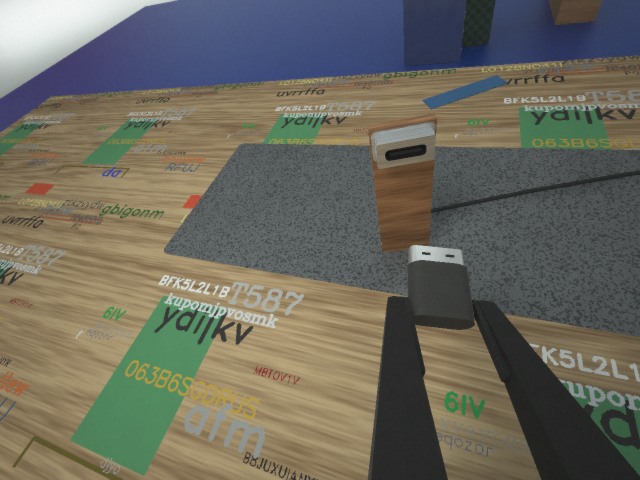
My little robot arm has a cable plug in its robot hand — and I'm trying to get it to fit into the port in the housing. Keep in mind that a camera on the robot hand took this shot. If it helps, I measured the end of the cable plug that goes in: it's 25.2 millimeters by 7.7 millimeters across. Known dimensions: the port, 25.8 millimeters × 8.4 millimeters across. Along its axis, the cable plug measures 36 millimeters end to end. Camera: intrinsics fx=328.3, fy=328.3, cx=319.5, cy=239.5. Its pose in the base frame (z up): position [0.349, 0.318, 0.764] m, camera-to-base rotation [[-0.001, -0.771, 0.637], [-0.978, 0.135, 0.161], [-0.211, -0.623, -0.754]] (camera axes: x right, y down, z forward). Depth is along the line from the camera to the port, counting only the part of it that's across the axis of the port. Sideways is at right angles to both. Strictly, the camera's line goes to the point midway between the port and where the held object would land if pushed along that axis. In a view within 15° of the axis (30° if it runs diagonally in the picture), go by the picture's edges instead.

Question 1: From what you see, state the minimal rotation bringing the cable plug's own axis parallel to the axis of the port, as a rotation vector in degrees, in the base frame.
[0, 4, 8]
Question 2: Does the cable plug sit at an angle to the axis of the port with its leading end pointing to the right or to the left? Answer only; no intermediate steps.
Right
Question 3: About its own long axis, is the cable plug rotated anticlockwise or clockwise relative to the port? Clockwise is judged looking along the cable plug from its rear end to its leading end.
Clockwise
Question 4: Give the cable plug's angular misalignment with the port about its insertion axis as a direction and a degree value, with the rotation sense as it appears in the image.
clockwise 13 deg
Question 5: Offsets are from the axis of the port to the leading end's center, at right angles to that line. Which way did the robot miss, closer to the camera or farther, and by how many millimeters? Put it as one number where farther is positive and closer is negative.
+2.1 mm
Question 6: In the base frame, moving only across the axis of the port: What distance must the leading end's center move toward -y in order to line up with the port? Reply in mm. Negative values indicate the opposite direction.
-1.2
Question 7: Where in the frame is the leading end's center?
[434, 251]
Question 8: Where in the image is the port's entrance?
[405, 152]
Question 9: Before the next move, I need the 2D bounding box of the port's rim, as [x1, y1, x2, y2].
[384, 143, 426, 161]
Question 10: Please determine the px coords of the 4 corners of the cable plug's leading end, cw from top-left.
[410, 244], [464, 249], [458, 257], [407, 252]
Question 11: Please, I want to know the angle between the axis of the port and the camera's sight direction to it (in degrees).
38°
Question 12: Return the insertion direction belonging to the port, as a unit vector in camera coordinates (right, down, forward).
[0.00, -0.77, 0.64]
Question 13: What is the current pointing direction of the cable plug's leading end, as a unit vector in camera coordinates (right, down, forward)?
[0.12, -0.82, 0.56]
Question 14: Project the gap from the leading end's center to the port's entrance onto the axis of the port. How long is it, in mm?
77.6 mm
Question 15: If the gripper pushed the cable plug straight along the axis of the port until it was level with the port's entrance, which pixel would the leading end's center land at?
[407, 154]
